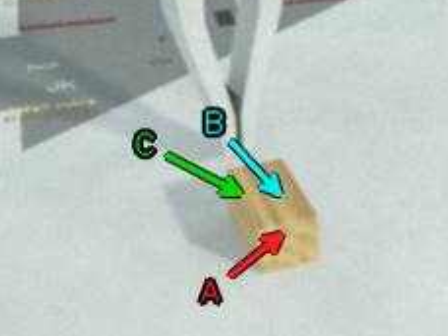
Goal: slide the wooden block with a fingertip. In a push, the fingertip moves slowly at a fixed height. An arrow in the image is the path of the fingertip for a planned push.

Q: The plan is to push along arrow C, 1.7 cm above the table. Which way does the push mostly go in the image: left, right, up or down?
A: right

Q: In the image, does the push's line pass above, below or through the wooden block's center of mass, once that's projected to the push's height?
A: Through it

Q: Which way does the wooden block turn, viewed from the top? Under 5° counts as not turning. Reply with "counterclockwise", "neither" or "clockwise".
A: neither
